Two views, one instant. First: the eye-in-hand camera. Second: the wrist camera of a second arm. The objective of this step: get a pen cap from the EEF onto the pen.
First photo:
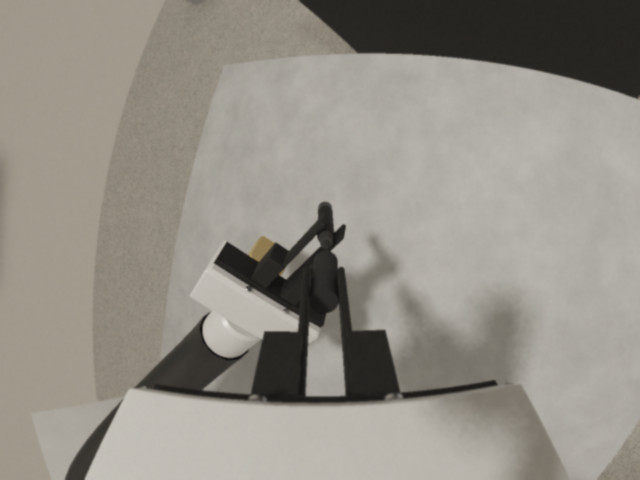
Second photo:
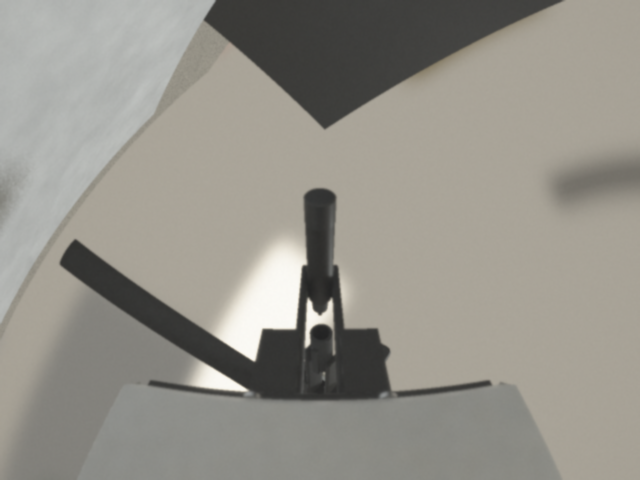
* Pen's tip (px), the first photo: (326, 246)
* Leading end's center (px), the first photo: (325, 261)
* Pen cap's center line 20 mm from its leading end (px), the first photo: (324, 280)
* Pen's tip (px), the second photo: (320, 313)
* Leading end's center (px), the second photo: (321, 332)
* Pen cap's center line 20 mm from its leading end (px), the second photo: (321, 350)
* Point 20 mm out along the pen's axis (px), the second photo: (320, 334)
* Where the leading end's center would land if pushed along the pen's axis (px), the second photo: (321, 313)
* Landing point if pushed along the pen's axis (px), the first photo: (325, 246)
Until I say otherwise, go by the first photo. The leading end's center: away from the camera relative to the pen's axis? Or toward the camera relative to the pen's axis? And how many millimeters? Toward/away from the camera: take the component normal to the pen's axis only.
0 mm
